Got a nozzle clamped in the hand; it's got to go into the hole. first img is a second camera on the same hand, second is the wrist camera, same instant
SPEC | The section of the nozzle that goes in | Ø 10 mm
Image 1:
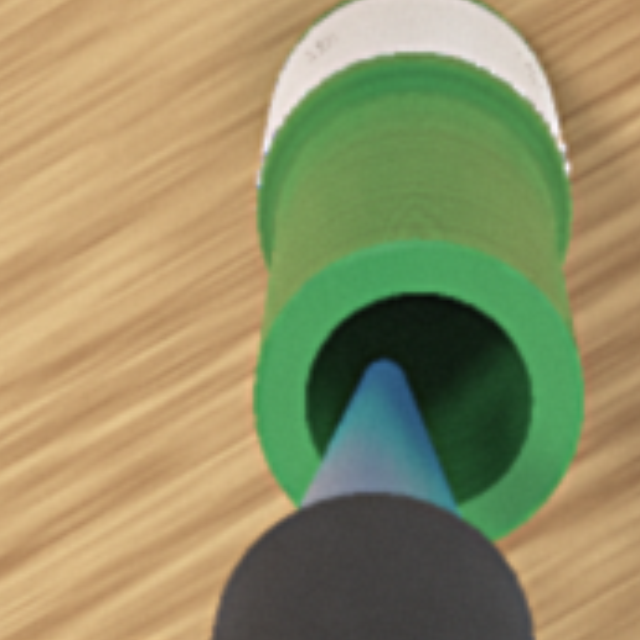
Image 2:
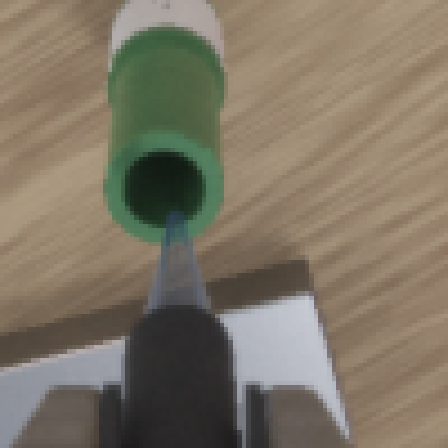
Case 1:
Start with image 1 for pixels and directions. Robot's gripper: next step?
Shift the nozzle 1.8 mm right and 2.3 mm down in the image. Then slide it straight in.
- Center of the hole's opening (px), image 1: (418, 402)
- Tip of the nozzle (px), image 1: (384, 380)
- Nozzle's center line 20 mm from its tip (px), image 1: (379, 485)
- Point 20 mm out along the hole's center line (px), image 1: (421, 507)
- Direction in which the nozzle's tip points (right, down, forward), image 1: [0.04, -0.18, 0.98]
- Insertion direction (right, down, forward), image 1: [0.03, -0.18, 0.98]
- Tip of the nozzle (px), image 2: (176, 217)
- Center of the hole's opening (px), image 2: (164, 189)
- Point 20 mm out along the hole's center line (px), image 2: (162, 242)
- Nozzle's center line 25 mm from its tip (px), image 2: (178, 288)
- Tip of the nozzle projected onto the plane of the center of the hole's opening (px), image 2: (176, 205)
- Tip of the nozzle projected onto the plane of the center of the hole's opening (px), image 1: (384, 358)
